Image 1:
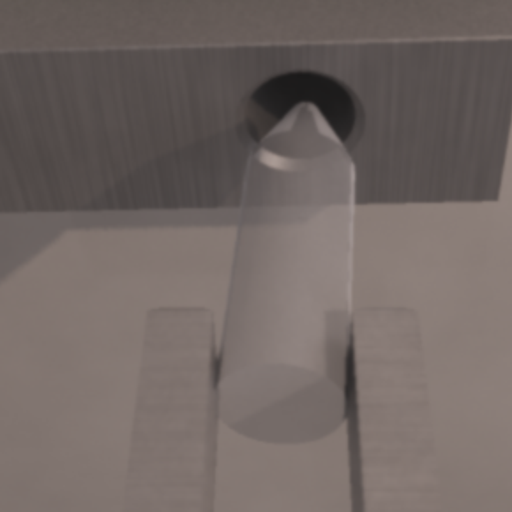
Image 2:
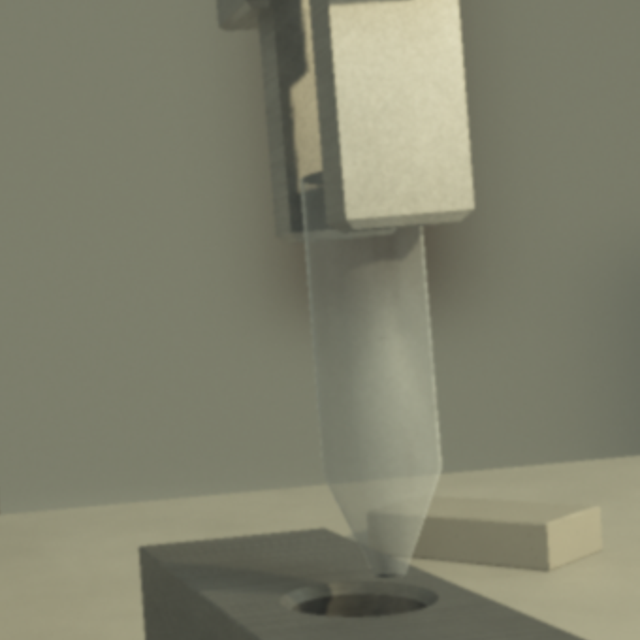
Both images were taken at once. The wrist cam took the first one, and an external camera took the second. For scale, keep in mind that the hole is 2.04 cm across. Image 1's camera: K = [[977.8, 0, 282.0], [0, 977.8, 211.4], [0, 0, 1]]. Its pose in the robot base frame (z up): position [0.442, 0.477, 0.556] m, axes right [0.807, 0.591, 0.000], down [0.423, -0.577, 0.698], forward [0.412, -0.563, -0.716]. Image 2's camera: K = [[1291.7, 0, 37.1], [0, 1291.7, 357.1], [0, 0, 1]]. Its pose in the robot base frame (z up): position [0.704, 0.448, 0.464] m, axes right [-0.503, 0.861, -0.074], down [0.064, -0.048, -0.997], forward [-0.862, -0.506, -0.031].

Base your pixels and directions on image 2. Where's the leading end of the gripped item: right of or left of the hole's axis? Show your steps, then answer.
Tip at (389, 575), hole at (357, 598)
Gap along the axis ≈ 3.2 mm
Pushed straight in, it lands at (391, 596)
Its miss has a component of 33.5 px right
Scale that way ≈ 6.74 px/mm
Offset = 33.5 / 6.74 = 5.0 mm
So: right
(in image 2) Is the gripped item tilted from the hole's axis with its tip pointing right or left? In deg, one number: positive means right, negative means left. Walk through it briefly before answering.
Tip at (389, 575)
50 mm back along its center line: (364, 250)
If it were straight, that would be at (368, 248)
The difference has a component of 4.0 px left
At about 6.75 px/mm, that's 4.0 / 6.75 = 0.6 mm
Its tail end leans asin(0.6 / 50) = 1° that way, so its tip points right
So: 1
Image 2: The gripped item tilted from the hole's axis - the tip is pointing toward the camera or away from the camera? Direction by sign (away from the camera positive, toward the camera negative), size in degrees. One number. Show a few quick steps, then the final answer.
If it were straight, the gripped item would be seen about 78° from end-on
It's seen about 82° from end-on
Its tail end leans 82 - 78 = 4° away from the camera, so its tip points toward the camera
So: -4
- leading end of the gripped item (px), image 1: (305, 112)
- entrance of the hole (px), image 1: (300, 123)
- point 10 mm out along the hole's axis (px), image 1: (300, 159)
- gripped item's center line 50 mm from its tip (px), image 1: (286, 334)
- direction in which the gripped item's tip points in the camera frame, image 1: [0.07, -0.69, 0.72]
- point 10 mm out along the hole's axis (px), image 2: (353, 533)
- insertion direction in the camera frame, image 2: [0.07, 1.00, 0.03]
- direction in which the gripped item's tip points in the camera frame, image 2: [0.07, 1.00, -0.04]
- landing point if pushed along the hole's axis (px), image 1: (305, 101)
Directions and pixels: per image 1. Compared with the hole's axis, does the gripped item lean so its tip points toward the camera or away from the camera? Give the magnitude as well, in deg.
away, 1°
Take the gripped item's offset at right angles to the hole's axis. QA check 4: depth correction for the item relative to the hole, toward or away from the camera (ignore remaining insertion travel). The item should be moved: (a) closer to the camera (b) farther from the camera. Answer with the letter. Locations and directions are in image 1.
b
